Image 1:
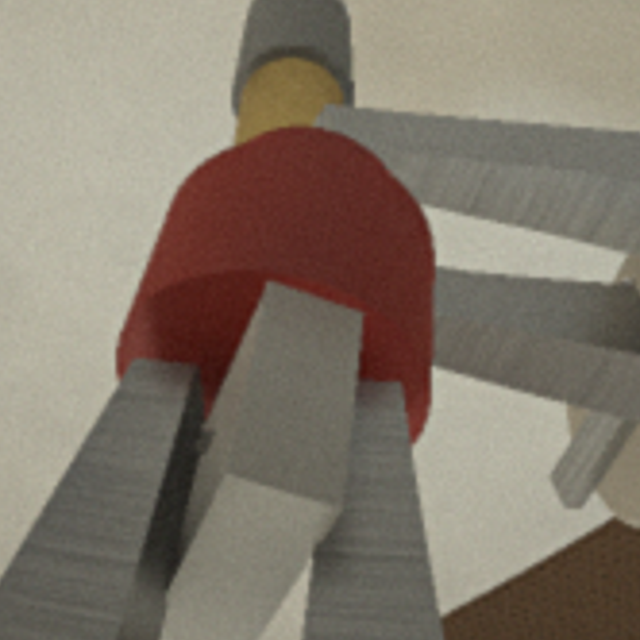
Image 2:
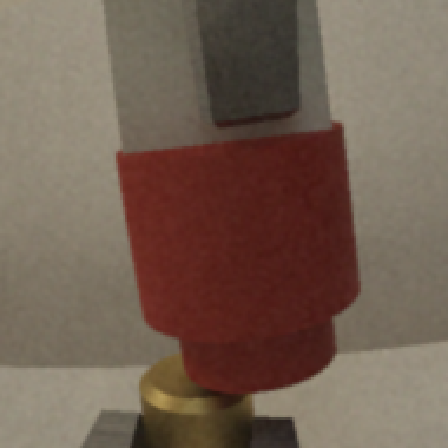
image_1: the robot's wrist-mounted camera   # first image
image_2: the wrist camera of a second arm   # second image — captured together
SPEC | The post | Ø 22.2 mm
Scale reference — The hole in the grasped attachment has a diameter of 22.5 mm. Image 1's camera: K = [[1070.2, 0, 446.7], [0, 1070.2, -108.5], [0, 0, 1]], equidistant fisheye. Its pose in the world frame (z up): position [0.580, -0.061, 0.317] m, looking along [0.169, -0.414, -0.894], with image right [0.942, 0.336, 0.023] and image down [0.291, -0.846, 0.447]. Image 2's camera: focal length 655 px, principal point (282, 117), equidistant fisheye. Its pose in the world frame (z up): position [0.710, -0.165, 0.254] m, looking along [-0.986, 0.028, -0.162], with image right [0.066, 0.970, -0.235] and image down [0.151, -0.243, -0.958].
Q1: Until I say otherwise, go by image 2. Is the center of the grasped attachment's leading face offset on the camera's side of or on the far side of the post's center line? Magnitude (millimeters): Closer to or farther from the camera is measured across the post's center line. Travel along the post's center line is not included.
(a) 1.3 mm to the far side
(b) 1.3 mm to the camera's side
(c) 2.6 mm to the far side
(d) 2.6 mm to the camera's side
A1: b
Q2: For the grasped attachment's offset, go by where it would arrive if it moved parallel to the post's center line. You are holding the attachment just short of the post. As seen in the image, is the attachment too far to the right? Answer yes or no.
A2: Yes
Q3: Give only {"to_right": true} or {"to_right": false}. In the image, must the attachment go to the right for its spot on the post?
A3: {"to_right": false}
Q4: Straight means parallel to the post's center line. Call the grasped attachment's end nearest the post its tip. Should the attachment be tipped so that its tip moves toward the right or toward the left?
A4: Its tip should move toward the left.
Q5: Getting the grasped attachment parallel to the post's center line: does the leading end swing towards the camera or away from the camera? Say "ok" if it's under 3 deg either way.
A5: away
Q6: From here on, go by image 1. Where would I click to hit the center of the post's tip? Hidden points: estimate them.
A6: (283, 250)
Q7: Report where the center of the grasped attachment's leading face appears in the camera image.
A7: (308, 202)
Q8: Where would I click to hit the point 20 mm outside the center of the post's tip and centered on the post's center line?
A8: (279, 321)
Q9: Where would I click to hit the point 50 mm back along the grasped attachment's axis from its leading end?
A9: (262, 436)
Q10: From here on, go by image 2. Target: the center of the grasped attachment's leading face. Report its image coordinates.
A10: (260, 357)
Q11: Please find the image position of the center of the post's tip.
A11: (195, 373)
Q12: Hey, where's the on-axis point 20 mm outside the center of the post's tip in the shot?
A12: (190, 279)
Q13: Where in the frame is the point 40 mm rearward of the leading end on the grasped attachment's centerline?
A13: (230, 149)
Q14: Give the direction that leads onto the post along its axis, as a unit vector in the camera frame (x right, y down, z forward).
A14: [0.00, 0.99, 0.15]
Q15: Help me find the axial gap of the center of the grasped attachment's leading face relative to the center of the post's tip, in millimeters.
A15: 4.0 mm
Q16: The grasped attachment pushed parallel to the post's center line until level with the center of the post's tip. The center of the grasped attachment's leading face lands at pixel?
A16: (260, 375)
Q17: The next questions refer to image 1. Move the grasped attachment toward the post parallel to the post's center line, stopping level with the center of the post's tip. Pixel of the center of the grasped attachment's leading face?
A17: (309, 190)
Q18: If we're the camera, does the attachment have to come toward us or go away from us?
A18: away from us
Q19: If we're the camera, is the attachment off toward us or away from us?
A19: toward us
